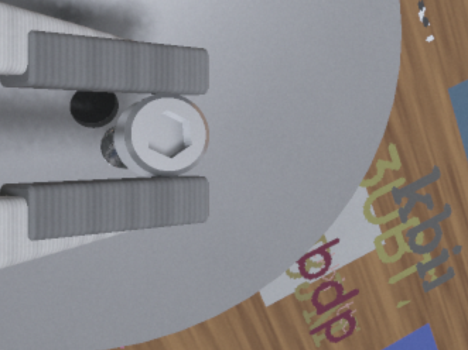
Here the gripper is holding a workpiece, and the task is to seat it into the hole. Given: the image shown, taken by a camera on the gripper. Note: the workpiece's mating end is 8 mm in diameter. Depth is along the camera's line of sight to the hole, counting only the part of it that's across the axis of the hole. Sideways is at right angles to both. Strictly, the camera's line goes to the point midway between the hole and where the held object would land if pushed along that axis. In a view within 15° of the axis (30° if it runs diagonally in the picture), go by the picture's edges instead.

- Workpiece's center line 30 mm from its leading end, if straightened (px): x=161, y=209
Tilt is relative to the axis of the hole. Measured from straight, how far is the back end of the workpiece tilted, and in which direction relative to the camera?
18°, toward the camera
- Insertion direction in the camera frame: [-0.49, -0.30, 0.82]
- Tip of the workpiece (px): x=123, y=146
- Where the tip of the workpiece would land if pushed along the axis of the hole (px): x=98, y=105
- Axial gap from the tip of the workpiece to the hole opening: 26.3 mm
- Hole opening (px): x=94, y=106
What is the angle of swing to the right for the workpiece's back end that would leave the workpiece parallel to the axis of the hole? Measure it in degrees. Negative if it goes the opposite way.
-12
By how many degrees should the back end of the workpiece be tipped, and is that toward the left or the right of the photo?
12°, toward the left.
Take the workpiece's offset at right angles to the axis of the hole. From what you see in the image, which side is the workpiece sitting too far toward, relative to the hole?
The right
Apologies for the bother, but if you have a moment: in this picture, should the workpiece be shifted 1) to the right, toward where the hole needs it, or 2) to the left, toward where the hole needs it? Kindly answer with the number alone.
2
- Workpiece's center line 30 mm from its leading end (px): x=168, y=134
